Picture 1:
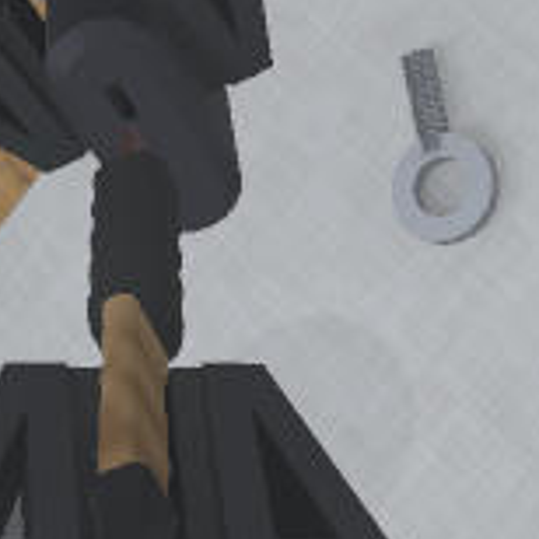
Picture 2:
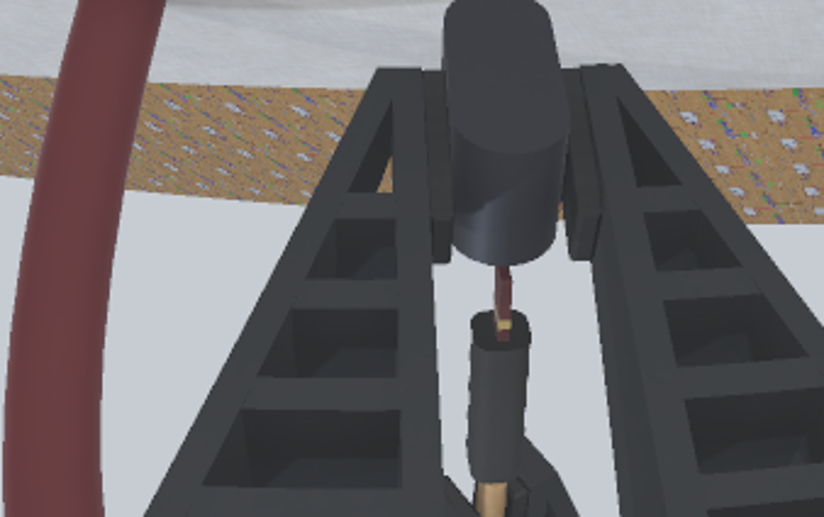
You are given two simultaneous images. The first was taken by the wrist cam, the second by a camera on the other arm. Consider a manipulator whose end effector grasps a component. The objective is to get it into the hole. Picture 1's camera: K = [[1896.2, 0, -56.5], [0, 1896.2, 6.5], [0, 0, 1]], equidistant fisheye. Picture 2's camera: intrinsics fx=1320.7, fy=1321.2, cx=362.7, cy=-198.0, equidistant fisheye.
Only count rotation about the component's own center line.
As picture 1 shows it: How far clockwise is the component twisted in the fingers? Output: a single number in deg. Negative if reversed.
-28
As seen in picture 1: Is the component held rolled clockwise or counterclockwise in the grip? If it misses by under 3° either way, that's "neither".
Counterclockwise
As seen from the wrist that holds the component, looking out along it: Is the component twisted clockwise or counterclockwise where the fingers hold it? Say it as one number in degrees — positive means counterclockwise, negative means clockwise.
+28
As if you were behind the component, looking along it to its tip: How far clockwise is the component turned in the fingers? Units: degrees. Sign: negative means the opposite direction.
-28
